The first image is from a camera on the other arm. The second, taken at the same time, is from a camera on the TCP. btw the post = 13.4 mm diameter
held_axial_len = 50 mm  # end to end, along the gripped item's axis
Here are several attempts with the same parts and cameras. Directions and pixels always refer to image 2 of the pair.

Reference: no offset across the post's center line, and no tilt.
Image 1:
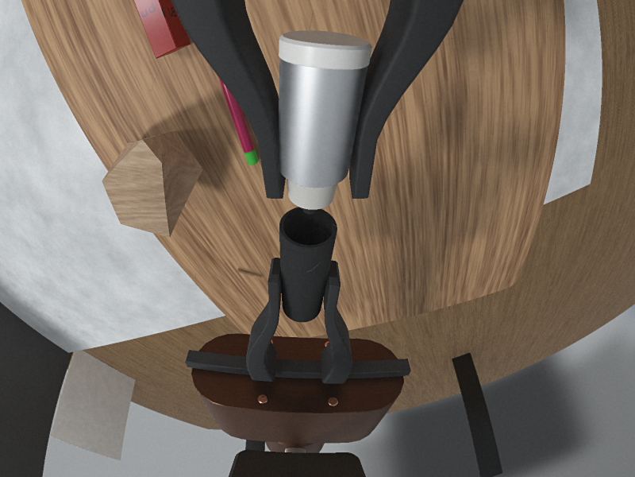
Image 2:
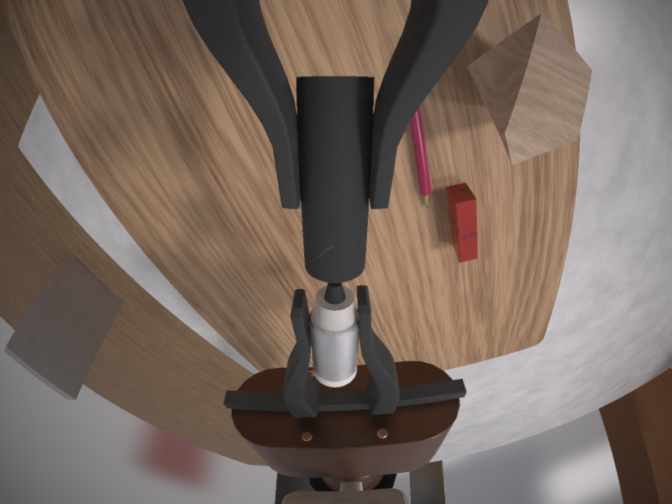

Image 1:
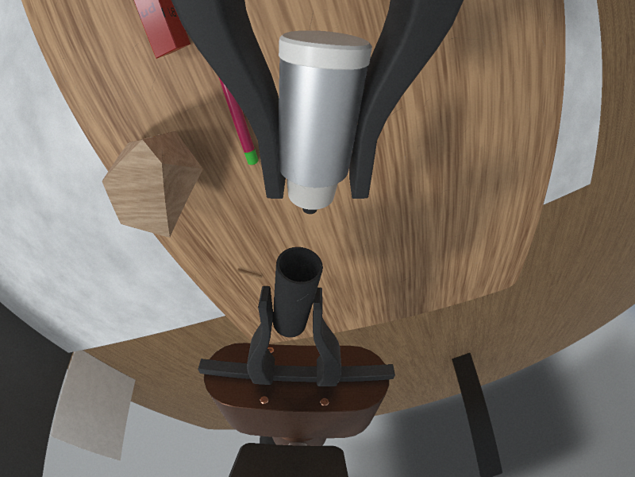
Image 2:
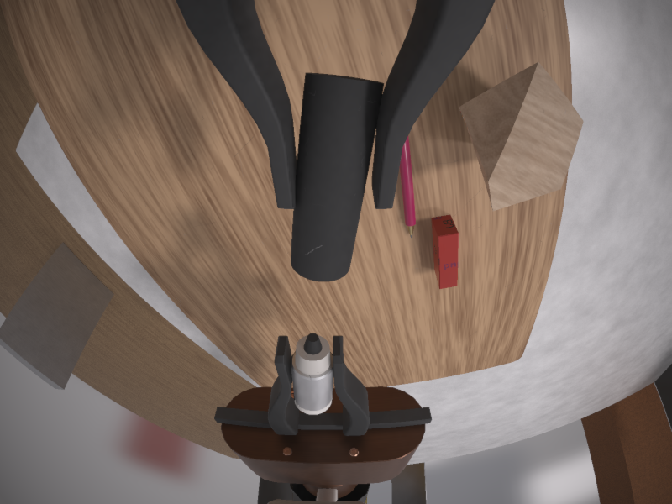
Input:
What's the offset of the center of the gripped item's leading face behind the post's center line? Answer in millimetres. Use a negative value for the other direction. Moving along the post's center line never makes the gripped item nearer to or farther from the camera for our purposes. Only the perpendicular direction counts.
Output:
2.4

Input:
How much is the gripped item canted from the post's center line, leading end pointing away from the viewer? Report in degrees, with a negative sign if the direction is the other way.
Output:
1

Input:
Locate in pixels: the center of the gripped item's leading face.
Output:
(320, 262)

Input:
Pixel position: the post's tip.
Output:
(312, 337)

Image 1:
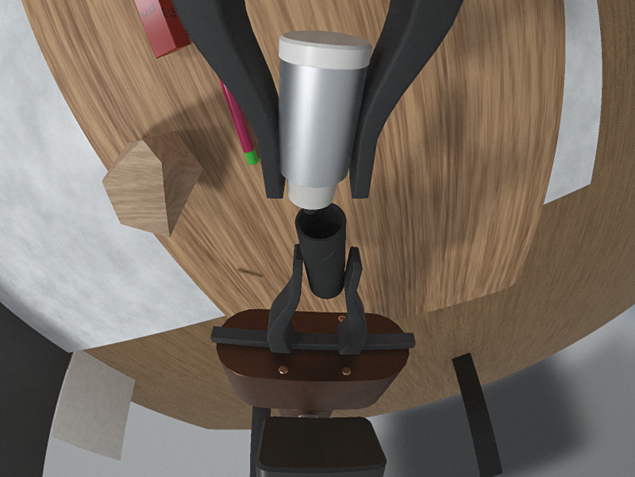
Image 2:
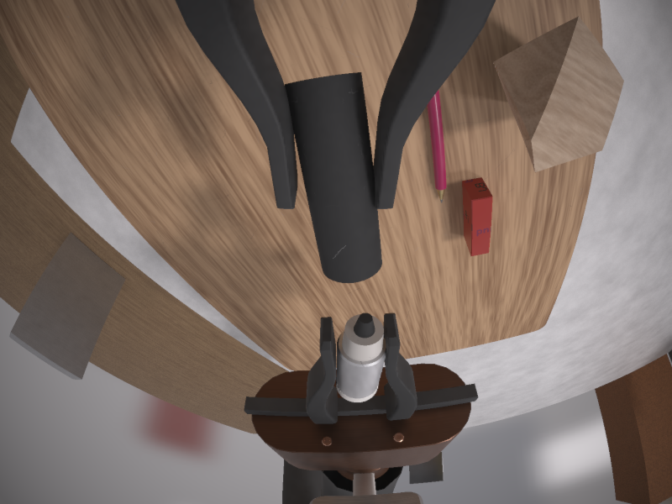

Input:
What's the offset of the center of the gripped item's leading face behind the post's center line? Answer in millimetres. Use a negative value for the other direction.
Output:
8.2

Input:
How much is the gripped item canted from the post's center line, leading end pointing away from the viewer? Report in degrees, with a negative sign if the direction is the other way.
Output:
-6

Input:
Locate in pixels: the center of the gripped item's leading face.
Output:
(352, 264)

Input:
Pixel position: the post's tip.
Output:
(365, 318)

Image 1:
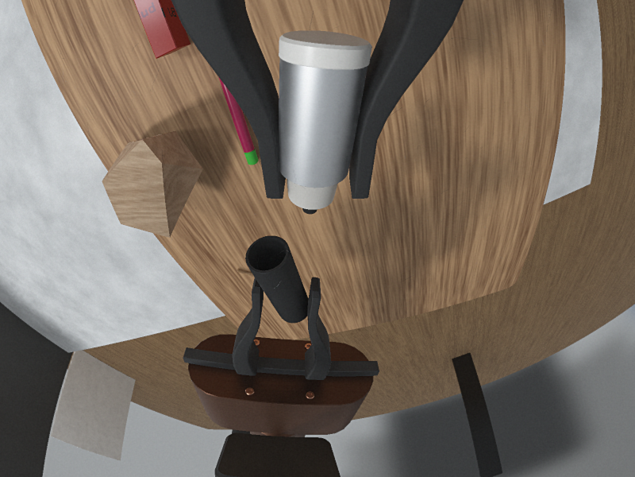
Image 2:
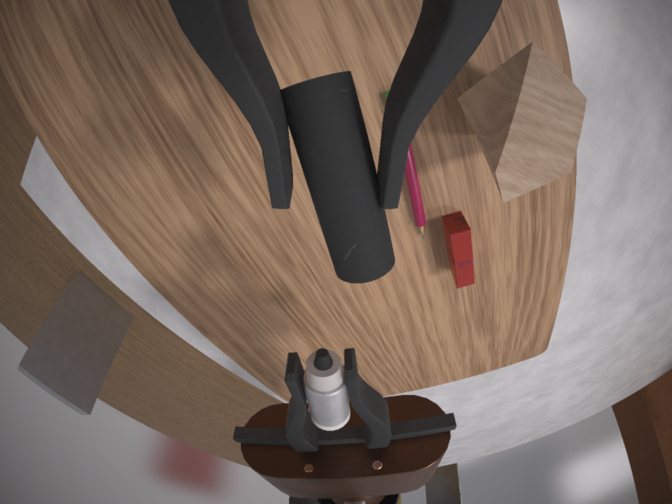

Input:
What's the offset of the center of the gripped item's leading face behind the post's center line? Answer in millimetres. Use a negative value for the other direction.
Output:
6.3

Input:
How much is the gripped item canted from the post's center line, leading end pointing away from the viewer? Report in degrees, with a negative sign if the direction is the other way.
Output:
-3

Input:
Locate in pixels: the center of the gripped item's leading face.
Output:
(365, 265)

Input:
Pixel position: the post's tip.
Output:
(322, 352)

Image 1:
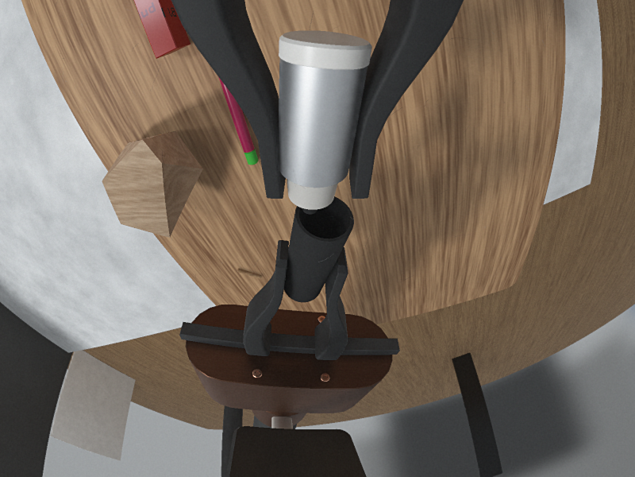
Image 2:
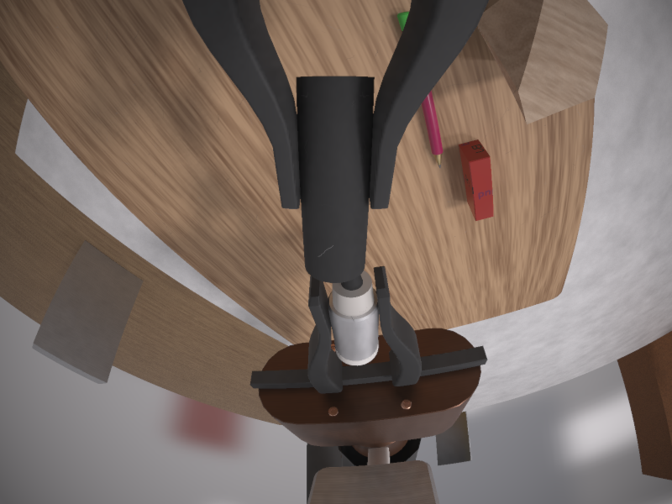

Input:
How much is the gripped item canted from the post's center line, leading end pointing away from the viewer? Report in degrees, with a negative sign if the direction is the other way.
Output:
-8

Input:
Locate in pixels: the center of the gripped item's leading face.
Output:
(334, 264)

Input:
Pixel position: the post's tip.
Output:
(350, 269)
